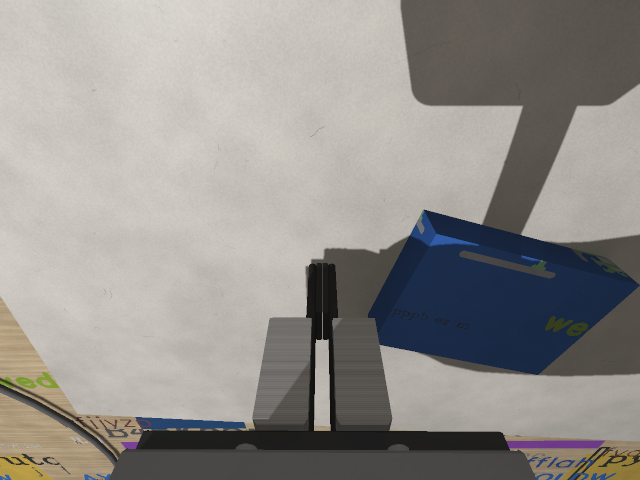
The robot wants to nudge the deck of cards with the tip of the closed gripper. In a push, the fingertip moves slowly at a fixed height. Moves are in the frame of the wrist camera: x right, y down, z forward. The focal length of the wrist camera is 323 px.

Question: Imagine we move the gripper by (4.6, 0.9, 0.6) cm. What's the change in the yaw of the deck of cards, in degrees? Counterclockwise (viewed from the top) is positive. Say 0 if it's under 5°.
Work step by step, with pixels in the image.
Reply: The push goes from (322, 276) to (424, 295).
In the image, it goes mostly right.
The center of mass is at (487, 301). Projected to the push's height, it's at (491, 308).
The push's line passes through the center of mass.
Pushing right, through the center of mass, slides it with almost no turn.
Answer: 0
